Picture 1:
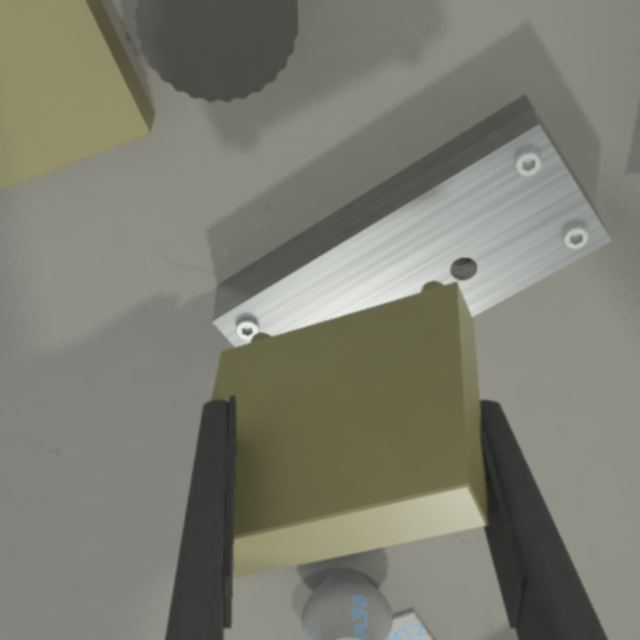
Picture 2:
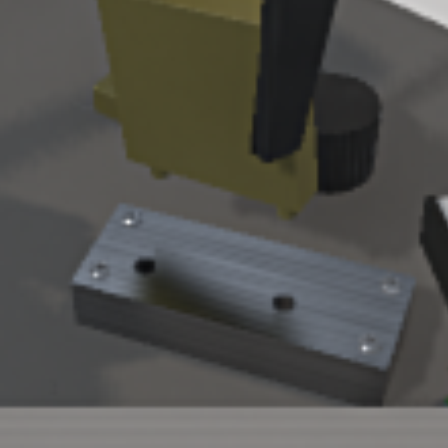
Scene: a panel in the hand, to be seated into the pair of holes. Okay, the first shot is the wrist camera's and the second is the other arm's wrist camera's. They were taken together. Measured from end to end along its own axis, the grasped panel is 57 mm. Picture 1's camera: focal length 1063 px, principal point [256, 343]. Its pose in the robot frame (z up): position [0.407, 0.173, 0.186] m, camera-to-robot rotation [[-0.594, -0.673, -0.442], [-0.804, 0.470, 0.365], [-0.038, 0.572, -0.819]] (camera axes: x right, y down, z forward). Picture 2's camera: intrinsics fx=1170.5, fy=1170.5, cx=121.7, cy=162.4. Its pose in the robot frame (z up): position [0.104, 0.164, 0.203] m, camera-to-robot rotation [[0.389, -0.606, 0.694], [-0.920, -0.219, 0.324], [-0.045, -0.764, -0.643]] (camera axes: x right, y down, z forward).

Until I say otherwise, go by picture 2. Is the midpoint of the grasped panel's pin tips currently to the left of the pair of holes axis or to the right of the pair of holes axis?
right
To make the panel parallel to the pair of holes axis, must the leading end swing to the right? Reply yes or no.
no
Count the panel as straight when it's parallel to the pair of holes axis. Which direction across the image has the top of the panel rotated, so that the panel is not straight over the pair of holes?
Left
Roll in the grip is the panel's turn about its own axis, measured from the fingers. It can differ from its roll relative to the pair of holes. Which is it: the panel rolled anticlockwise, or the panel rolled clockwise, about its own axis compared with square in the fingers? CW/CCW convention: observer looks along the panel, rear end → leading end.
anticlockwise
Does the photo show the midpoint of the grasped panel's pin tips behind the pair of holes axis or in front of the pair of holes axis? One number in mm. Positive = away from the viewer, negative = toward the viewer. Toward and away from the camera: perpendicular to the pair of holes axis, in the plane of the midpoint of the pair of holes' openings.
14.2
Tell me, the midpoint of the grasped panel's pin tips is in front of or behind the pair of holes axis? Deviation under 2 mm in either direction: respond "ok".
behind
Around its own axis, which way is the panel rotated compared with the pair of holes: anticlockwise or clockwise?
clockwise
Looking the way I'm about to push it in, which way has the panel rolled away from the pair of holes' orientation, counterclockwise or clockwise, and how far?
Clockwise, 11°.
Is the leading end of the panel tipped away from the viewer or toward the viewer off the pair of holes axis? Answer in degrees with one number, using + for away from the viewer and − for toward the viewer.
-1
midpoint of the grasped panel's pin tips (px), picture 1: [345, 315]
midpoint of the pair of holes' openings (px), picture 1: [390, 310]
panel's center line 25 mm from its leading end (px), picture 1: [339, 401]
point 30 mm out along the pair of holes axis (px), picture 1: [400, 396]
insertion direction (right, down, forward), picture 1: [0.04, -0.57, 0.82]
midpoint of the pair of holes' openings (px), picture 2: [212, 284]
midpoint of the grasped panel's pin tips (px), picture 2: [222, 194]
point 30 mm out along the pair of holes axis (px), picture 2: [213, 192]
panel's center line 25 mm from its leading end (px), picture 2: [211, 112]
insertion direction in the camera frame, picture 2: [0.04, 0.76, 0.64]
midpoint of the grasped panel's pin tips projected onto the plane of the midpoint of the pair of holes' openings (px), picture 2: [221, 244]
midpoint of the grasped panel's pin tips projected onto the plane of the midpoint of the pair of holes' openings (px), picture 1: [343, 270]
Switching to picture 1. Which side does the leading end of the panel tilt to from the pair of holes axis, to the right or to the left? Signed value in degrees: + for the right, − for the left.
5
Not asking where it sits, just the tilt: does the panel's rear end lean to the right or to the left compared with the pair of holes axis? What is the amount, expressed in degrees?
left, 5°
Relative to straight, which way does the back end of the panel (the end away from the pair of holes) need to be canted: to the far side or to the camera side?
Camera side
